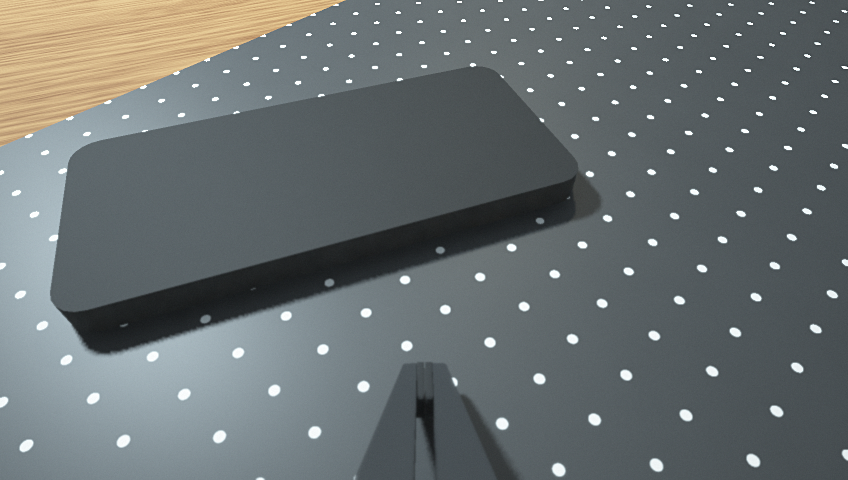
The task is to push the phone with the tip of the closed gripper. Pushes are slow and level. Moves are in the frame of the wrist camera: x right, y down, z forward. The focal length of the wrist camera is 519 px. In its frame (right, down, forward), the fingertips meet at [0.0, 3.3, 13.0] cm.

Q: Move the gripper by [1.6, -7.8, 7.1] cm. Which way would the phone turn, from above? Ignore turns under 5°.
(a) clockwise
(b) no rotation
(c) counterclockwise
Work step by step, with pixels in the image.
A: The push goes from [424, 370] to [465, 122].
In the image, it goes mostly up.
The center of mass is at [323, 171].
The push's line passes right of the center of mass.
Pushing up, right of the center of mass, turns it counterclockwise.
Answer: c
